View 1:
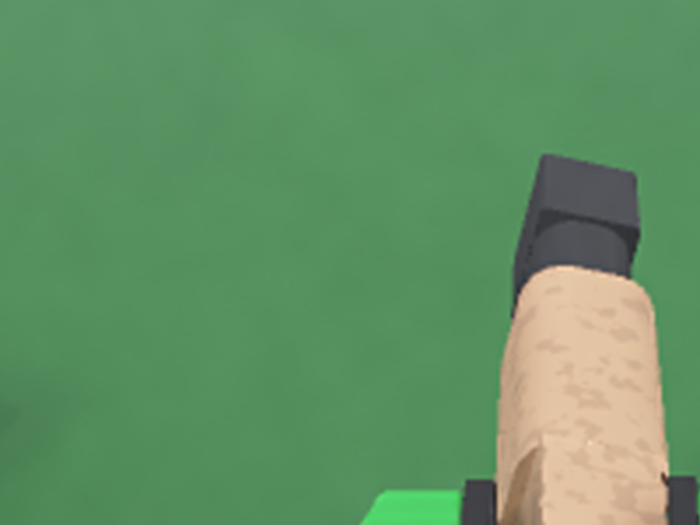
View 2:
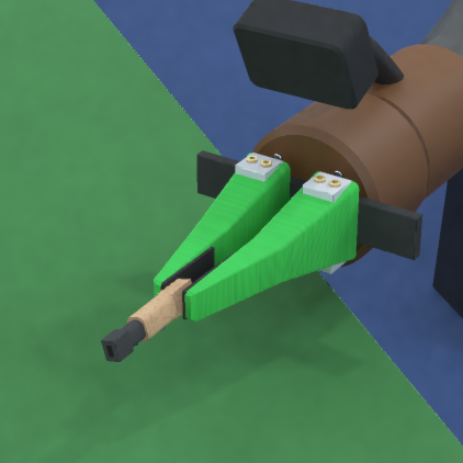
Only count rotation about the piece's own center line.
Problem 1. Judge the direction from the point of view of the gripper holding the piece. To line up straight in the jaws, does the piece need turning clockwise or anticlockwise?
anticlockwise

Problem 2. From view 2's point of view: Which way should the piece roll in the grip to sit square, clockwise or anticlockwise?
clockwise

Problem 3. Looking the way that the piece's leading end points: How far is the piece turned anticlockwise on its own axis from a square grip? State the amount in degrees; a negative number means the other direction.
-15

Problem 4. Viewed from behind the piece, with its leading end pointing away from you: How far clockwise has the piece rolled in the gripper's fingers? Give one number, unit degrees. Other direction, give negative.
15

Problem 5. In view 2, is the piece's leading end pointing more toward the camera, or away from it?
toward

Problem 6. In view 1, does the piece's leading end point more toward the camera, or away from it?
away
